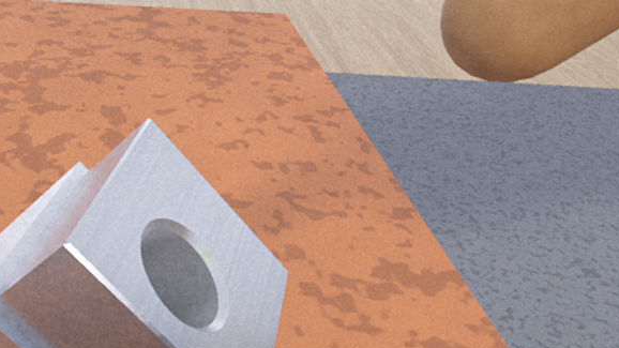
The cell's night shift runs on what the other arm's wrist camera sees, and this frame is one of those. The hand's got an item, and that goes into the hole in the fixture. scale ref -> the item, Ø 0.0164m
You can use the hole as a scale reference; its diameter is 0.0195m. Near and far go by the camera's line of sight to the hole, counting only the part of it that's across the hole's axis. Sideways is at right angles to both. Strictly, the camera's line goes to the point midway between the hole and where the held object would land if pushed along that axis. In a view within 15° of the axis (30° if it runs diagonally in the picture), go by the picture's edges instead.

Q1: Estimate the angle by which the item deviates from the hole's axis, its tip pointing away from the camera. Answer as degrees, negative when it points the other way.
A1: -0.8
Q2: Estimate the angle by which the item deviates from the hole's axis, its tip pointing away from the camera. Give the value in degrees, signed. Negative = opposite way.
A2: -0.8
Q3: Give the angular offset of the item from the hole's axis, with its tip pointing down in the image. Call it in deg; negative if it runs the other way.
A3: -0.6
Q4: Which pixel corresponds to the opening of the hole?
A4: [186, 273]
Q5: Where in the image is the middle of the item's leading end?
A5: [450, 54]
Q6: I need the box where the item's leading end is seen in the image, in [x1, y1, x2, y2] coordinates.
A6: [443, 43, 456, 65]
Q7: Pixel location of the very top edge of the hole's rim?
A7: [156, 226]
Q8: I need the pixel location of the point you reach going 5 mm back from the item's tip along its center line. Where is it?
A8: [490, 27]
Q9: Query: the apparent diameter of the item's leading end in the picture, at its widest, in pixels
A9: 25 px
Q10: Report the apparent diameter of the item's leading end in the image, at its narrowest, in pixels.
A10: 2 px
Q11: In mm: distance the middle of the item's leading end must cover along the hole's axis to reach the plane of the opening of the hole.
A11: 49.7 mm
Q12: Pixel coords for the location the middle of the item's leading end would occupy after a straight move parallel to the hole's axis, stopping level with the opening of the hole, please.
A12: [172, 243]
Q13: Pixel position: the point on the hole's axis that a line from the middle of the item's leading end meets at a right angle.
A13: [474, 94]
